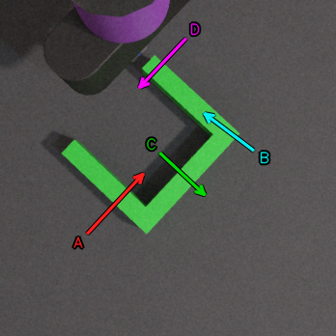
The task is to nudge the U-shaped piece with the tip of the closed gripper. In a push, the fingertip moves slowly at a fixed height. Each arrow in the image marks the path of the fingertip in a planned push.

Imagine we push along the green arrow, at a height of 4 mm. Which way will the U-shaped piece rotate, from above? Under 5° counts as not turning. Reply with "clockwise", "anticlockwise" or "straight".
straight
